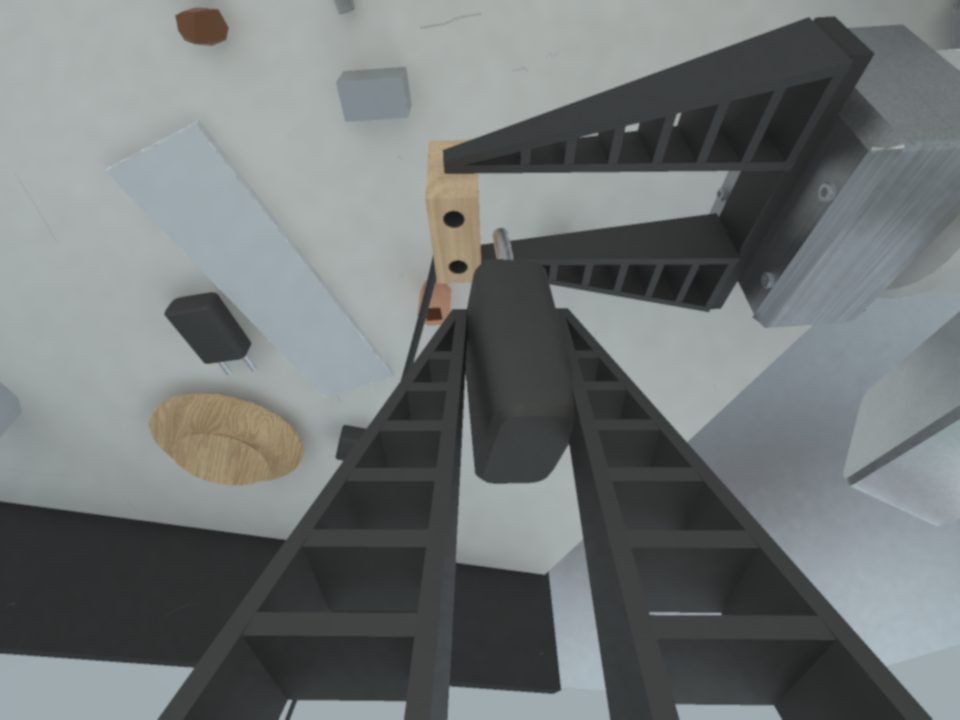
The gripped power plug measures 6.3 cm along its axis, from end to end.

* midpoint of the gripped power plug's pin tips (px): [493, 260]
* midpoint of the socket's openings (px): [456, 244]
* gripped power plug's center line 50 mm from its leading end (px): [518, 402]
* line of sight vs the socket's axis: 43°

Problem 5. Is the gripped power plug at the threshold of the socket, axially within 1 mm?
no
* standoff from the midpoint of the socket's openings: 7 mm
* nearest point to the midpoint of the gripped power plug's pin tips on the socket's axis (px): [455, 260]
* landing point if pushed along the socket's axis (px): [493, 244]
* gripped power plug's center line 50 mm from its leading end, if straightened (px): [501, 413]

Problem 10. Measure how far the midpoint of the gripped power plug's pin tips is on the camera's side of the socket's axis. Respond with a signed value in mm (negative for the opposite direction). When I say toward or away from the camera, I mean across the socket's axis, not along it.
0

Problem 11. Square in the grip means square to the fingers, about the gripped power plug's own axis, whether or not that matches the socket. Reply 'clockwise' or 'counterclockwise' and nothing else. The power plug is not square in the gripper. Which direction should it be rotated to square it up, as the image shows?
counterclockwise

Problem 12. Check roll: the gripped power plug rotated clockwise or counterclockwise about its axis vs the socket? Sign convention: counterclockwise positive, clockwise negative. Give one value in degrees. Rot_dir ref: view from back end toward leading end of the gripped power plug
-11

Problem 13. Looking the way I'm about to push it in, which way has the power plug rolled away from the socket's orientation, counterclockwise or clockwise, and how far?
Clockwise, 11°.

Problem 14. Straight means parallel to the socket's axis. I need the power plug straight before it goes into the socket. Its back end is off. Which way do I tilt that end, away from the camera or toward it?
Away from the camera.

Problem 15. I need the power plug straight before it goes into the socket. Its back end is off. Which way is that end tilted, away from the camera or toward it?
Toward the camera.

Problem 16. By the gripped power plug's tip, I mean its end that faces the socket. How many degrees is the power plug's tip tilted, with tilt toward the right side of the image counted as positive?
-4°

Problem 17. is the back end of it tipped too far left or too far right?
right

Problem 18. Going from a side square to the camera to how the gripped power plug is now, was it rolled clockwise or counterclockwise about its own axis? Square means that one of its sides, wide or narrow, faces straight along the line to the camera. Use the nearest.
clockwise
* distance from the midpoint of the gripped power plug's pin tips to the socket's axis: 11 mm
